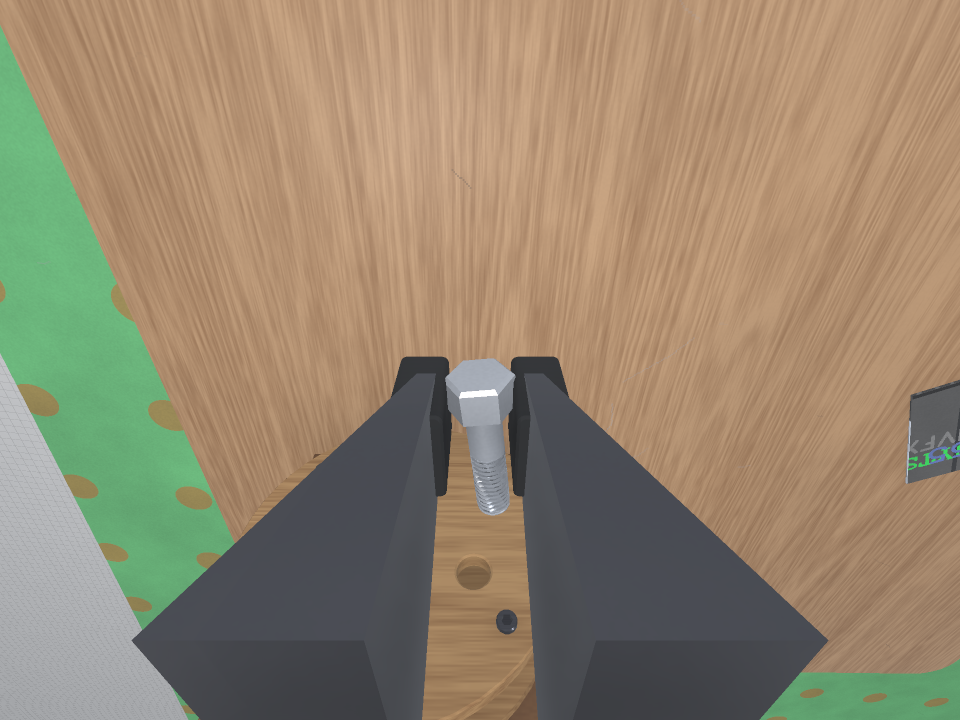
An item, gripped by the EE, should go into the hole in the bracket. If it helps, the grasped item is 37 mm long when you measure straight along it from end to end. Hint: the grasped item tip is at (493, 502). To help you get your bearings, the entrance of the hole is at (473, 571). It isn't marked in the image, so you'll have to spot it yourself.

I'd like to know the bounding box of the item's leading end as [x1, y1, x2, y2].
[477, 490, 509, 515]
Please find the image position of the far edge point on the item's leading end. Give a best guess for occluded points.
(493, 490)
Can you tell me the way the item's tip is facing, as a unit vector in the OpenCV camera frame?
[0.10, 0.84, 0.53]
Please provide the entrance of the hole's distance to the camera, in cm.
12.6 cm
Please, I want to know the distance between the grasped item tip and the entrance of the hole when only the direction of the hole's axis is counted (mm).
22 mm
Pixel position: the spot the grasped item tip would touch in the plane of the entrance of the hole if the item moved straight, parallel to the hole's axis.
(492, 556)
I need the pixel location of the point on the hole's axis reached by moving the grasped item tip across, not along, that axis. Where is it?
(472, 516)
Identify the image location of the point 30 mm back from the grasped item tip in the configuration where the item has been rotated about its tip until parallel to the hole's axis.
(496, 404)
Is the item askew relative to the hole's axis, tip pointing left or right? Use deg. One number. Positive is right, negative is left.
6
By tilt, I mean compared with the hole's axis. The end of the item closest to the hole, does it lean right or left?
It leans right.
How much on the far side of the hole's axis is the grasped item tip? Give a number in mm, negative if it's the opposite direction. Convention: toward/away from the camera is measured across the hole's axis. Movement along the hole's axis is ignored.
4
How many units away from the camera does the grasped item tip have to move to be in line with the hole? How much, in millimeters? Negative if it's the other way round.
-4
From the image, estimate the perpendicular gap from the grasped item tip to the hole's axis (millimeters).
6 mm
